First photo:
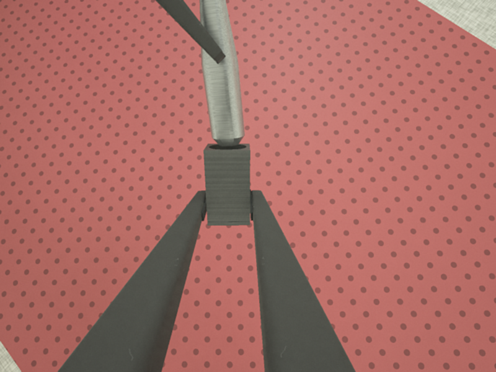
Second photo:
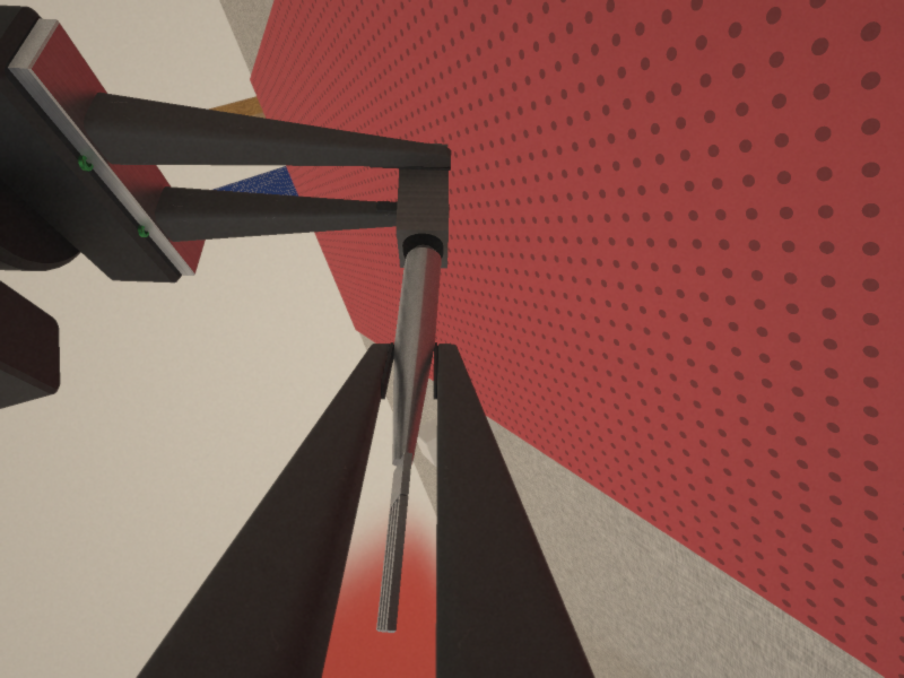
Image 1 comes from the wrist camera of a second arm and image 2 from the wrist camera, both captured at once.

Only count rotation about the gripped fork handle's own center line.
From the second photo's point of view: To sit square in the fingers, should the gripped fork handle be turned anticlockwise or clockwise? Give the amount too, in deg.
anticlockwise, 13°
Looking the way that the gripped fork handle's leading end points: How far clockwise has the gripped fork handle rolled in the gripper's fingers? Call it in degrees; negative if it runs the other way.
13
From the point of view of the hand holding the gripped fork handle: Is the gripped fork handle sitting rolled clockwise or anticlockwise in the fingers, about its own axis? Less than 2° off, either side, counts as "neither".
clockwise
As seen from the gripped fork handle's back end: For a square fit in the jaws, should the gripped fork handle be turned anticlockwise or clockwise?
anticlockwise
